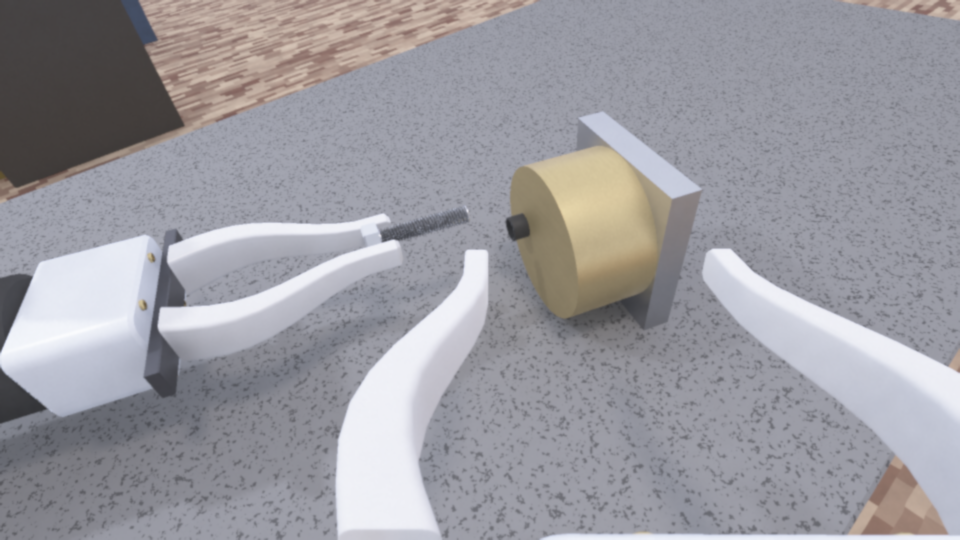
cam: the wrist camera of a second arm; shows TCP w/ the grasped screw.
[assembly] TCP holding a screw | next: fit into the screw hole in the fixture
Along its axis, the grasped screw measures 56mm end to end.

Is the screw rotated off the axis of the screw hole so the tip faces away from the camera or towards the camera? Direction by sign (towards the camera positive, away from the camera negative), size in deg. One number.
0.3
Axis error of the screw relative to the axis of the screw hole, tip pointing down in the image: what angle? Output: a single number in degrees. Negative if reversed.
0.1
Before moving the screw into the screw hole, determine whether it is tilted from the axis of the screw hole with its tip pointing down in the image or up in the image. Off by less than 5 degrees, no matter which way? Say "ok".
ok
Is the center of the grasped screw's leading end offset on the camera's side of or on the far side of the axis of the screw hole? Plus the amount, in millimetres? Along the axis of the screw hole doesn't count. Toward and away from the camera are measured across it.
15 mm to the camera's side
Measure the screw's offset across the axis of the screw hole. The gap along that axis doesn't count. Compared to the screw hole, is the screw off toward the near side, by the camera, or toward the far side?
Toward the near side, 15 mm.
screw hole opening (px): [510, 229]
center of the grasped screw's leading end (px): [467, 213]
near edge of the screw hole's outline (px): [512, 228]
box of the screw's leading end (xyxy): [464, 205, 470, 222]
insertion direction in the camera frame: [0.94, -0.29, 0.20]
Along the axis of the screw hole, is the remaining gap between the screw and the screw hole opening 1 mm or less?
no
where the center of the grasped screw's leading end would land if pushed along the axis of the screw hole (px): [509, 201]
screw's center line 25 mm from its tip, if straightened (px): [422, 226]
